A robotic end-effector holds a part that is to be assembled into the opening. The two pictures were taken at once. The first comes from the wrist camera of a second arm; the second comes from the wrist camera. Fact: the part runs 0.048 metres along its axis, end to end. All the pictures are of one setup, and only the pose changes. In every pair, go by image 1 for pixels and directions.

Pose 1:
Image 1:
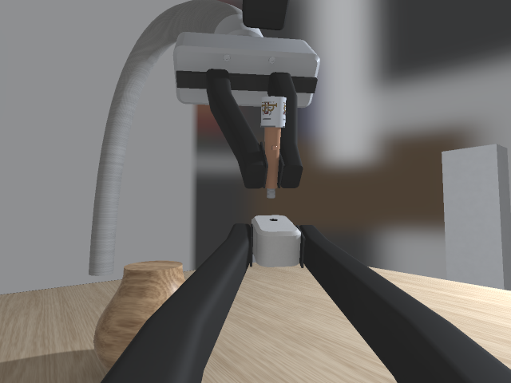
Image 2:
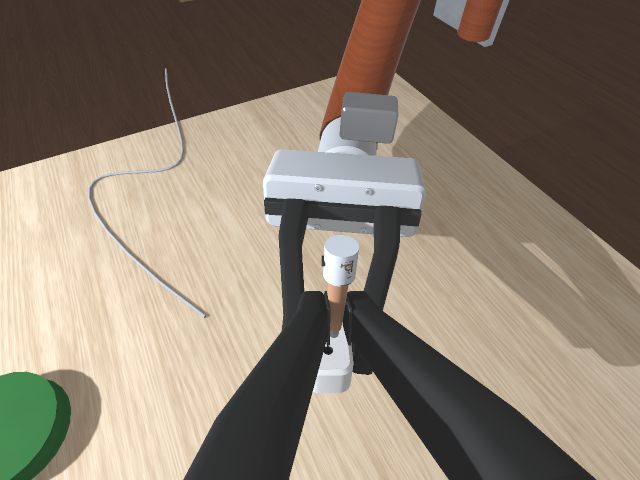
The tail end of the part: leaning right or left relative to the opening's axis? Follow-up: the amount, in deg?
0 deg
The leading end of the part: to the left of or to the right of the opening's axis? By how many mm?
left, 1.8 mm
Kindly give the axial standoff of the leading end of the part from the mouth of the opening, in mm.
11.6 mm

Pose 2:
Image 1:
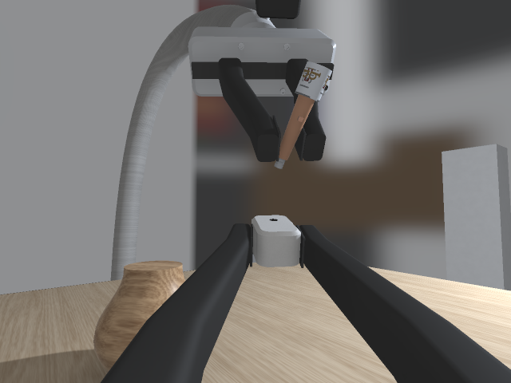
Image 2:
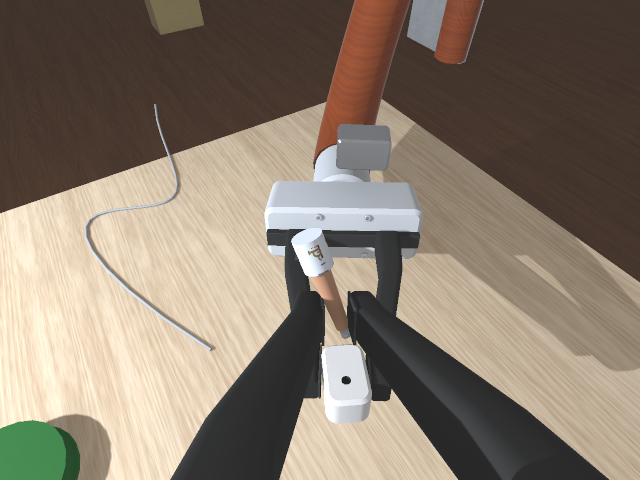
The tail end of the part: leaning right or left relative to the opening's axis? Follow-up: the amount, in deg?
right, 20 deg
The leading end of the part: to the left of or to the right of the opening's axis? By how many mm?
right, 1.1 mm
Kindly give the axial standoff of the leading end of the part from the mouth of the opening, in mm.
27.1 mm

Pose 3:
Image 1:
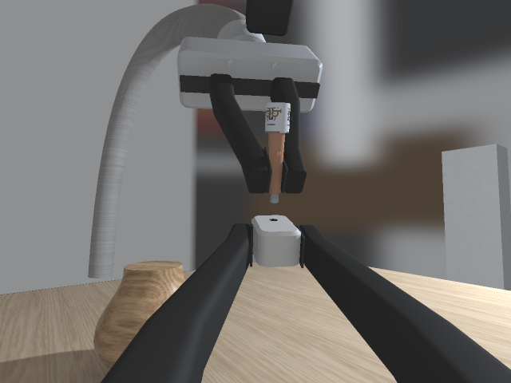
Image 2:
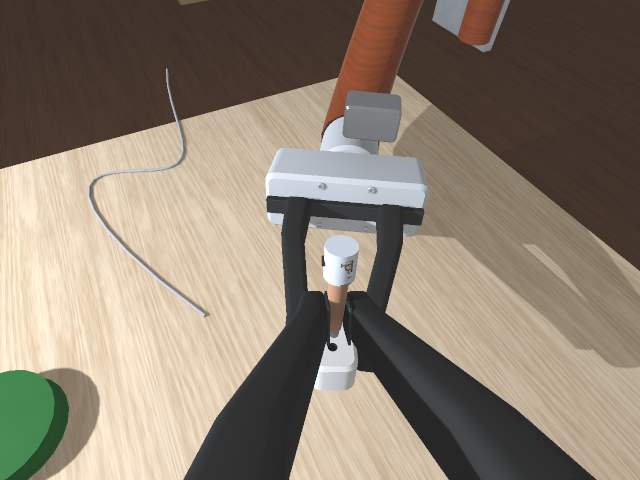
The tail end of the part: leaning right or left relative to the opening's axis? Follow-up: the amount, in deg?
0 deg
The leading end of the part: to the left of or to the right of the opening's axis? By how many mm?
0.0 mm
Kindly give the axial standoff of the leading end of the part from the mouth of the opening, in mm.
9.1 mm
